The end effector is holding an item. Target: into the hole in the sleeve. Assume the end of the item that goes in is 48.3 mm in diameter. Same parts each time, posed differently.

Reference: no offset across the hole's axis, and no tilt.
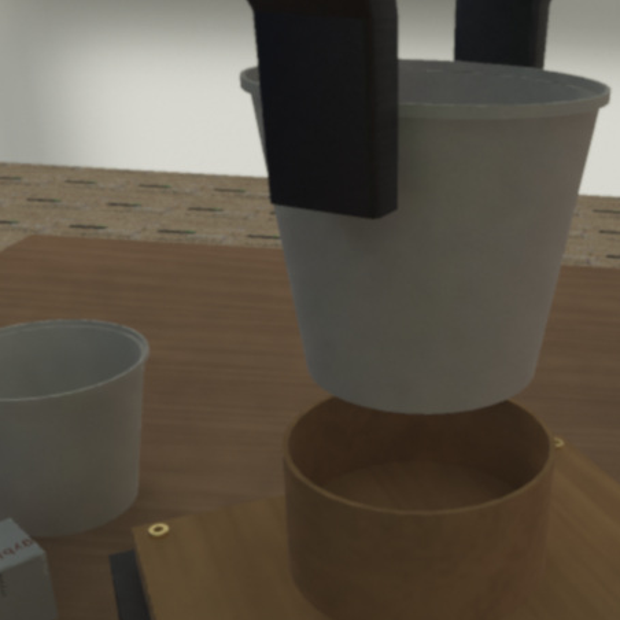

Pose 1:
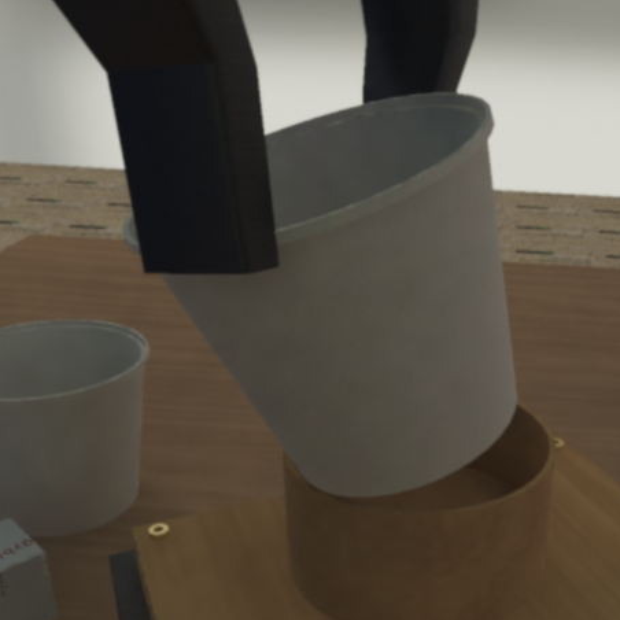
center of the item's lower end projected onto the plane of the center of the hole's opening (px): [405, 454]

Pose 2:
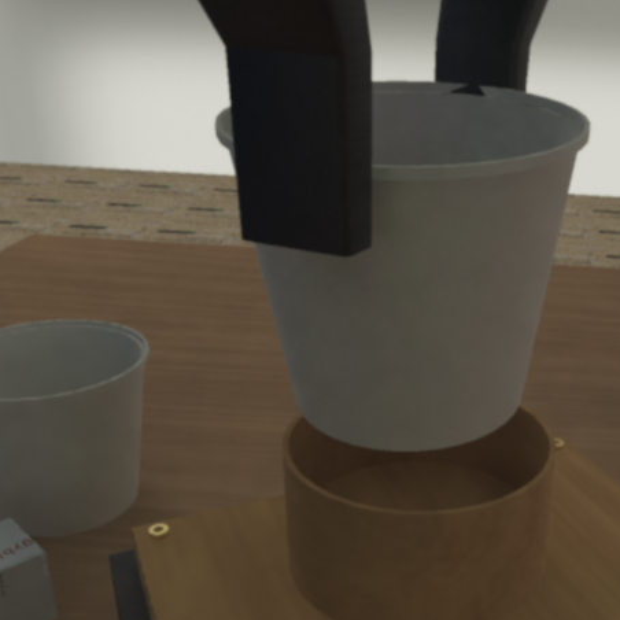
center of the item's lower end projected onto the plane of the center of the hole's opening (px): [409, 439]

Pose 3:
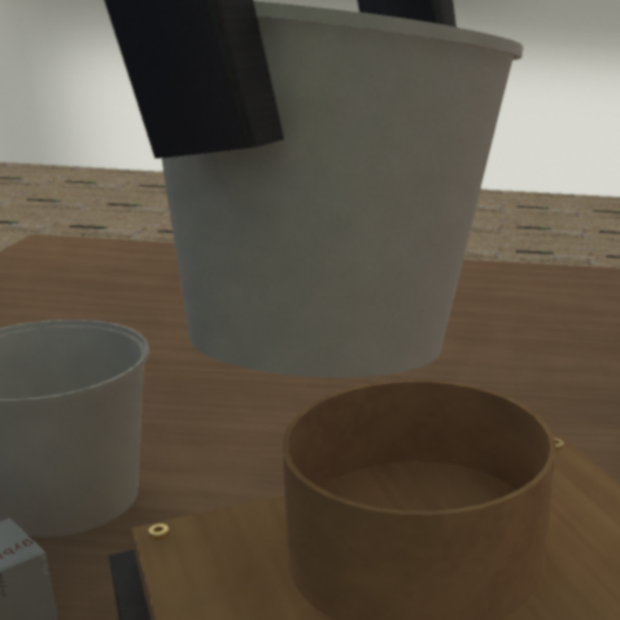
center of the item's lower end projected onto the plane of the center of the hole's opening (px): [322, 461]

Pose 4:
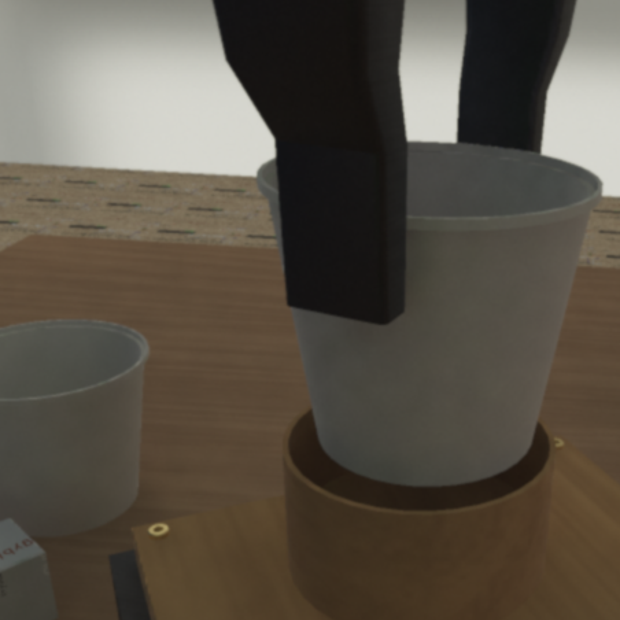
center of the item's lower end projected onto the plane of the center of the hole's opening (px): [426, 429]

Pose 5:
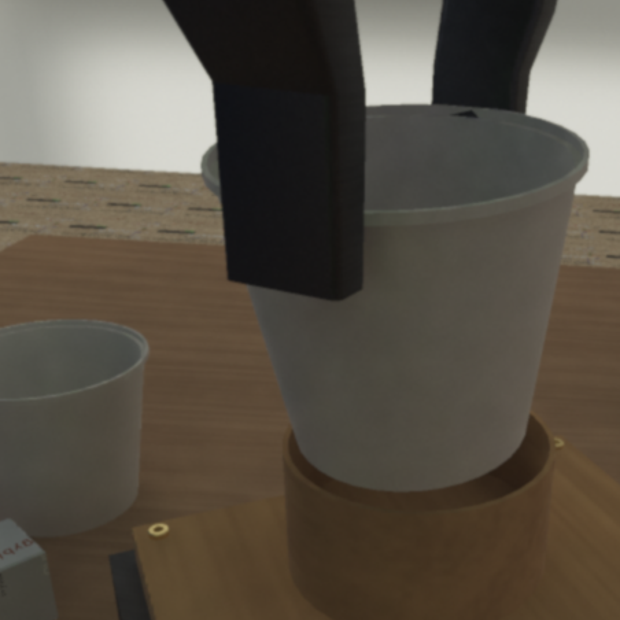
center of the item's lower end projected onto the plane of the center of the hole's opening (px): [411, 455]

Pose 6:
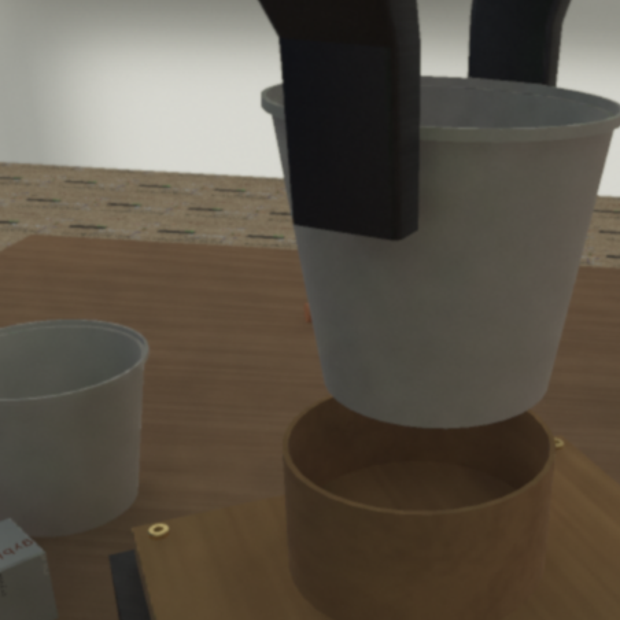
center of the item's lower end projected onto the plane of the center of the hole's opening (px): [434, 436]

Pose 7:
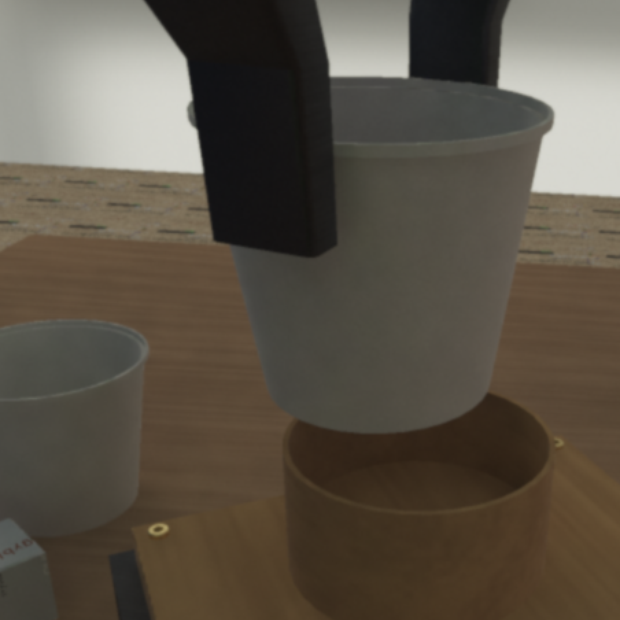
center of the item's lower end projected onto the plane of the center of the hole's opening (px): [380, 430]
